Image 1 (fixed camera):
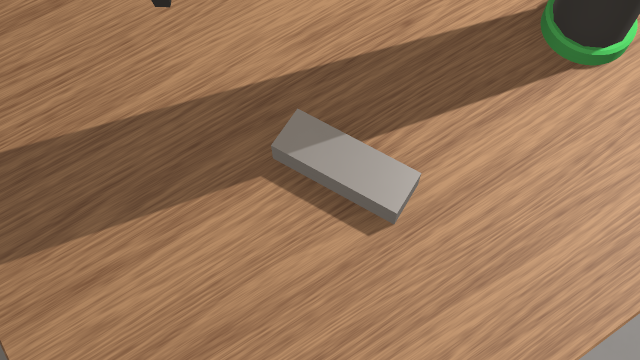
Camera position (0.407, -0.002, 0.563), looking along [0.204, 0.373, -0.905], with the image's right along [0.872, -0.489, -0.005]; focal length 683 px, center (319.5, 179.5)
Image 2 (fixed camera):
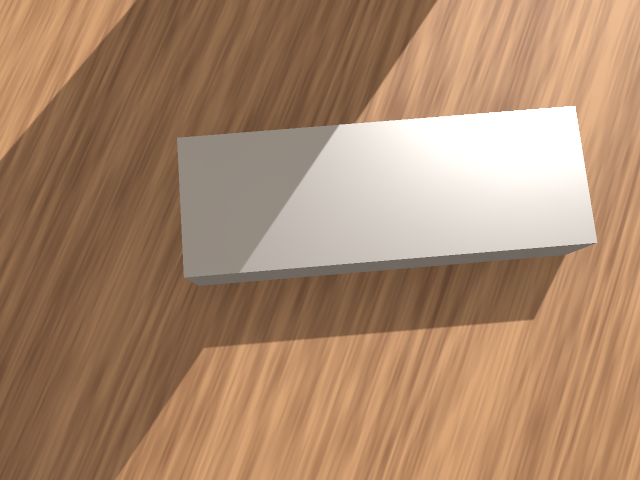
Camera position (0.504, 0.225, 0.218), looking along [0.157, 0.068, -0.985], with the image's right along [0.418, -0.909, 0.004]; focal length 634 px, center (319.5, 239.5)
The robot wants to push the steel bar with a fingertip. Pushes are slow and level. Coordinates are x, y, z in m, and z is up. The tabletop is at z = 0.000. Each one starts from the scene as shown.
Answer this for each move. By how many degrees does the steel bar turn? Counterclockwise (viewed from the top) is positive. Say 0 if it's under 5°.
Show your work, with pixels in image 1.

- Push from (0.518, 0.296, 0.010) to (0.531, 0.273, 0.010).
Center of mass: (345, 165)
Path: (270, 127) to (294, 140)
The line of the push goes through the center of mass.
That leaves almost no lever to turn it.
Answer: 0

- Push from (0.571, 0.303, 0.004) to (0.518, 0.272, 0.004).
Center of mass: (345, 165)
Path: (317, 100) to (283, 149)
Looking along the push, its line passes 0.059 m right of the center of mass.
Pushing on the right turns it counterclockwise.
Answer: 27

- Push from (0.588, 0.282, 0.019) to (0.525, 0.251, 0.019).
Center of mass: (345, 165)
Path: (343, 100) to (300, 156)
Looking along the push, its line passes 0.036 m right of the center of mass.
Pushing on the right turns it counterclockwise.
Answer: 34

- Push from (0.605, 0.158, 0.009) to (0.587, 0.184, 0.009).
Center of mass: (345, 165)
Path: (431, 203) to (398, 189)
The line of the push goes through the center of mass.
That leaves almost no lever to turn it.
Answer: 0

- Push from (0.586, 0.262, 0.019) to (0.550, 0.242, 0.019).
Center of mass: (345, 165)
Path: (352, 118) to (329, 152)
Looking along the push, its line passes 0.017 m right of the center of mass.
Pushing on the right turns it counterclockwise.
Answer: 22
